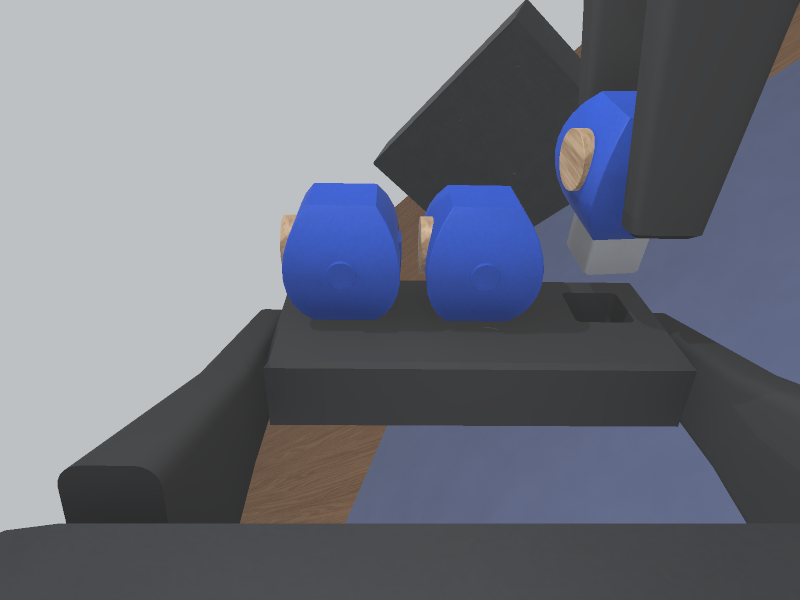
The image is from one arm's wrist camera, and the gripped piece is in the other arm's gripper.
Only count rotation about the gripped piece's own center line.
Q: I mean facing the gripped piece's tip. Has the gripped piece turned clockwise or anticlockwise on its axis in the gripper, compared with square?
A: Clockwise
